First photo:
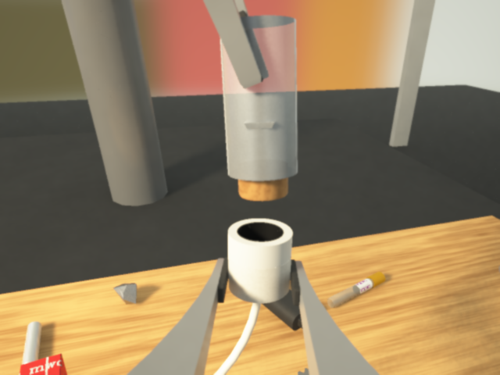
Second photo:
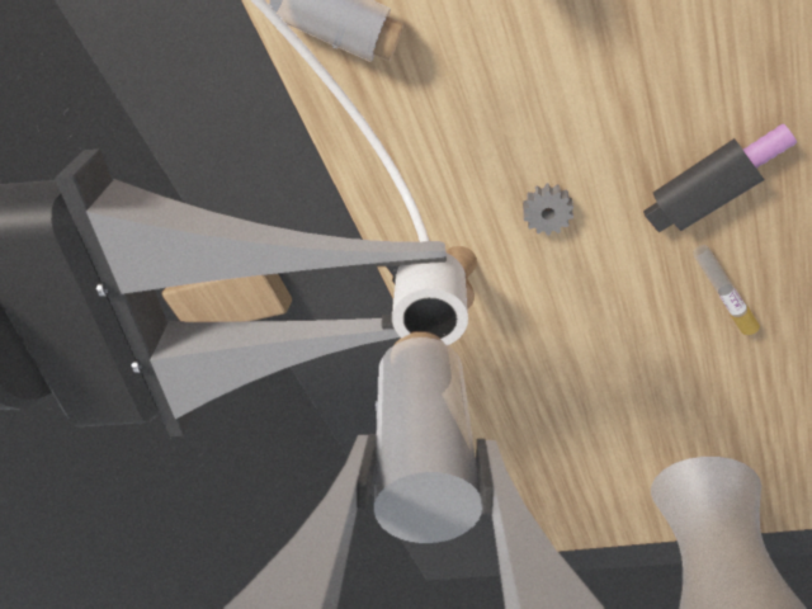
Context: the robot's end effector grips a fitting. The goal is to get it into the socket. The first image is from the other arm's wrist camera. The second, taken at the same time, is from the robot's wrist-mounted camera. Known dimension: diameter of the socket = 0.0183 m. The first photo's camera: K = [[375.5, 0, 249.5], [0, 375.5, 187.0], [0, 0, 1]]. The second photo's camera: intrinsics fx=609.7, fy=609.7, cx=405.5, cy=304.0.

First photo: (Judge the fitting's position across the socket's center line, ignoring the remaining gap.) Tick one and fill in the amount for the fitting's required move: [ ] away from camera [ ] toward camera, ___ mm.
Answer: Away from camera, 3 mm

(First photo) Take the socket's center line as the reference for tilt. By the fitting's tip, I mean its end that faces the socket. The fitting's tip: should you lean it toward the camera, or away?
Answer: away

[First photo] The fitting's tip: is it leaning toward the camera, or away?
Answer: toward

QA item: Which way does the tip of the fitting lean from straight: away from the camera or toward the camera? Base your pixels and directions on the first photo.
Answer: The tip leans 3° toward the camera.

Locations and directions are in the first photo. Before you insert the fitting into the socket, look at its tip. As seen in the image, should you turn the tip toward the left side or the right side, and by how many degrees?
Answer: The left side, 3 degrees

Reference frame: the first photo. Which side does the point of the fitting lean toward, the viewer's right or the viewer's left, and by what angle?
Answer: The viewer's right, 3°

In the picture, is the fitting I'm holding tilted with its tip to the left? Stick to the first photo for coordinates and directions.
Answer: No

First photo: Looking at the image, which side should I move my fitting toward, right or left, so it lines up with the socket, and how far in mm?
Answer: Left, 1 mm
